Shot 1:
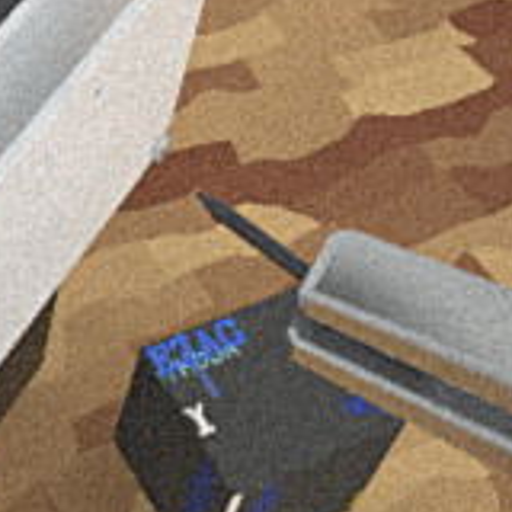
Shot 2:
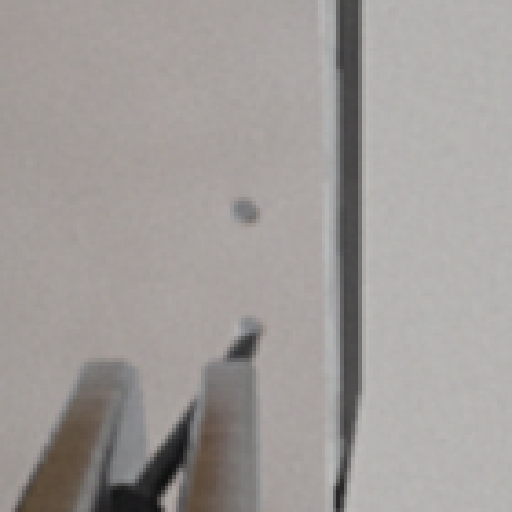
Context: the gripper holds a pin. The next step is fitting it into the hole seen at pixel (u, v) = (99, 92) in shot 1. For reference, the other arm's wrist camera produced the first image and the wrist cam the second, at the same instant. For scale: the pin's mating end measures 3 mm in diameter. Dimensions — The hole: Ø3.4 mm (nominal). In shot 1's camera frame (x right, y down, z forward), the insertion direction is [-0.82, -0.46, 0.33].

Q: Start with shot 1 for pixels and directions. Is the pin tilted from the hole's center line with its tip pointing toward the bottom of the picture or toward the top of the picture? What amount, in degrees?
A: 8.1° up
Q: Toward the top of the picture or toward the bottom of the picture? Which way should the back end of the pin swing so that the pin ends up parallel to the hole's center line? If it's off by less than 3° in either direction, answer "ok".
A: up
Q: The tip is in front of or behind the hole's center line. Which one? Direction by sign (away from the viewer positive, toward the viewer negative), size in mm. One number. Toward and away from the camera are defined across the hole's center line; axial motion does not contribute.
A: -11.4
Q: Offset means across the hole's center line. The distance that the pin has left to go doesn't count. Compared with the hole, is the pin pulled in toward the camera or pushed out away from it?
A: Pulled in
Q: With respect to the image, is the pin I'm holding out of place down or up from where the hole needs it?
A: down
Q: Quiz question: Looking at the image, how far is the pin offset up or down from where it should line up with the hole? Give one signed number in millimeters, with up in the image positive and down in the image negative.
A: -6.8 mm
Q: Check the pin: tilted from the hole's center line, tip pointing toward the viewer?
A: yes
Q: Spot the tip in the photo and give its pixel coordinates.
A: (195, 192)
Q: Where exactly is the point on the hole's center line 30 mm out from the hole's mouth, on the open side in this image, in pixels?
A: (265, 179)
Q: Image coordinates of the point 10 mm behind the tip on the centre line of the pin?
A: (249, 232)
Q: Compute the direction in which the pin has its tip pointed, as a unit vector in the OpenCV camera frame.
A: [-0.76, -0.59, 0.27]
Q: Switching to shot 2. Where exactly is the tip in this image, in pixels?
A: (256, 332)
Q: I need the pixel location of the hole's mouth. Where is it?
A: (249, 329)
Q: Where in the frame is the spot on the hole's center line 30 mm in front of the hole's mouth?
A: (211, 452)
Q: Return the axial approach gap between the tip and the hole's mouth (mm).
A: 23.1
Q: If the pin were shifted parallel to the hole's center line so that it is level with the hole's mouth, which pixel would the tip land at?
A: (281, 247)
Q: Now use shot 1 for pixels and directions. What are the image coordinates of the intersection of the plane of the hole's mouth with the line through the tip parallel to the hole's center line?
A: (64, 122)
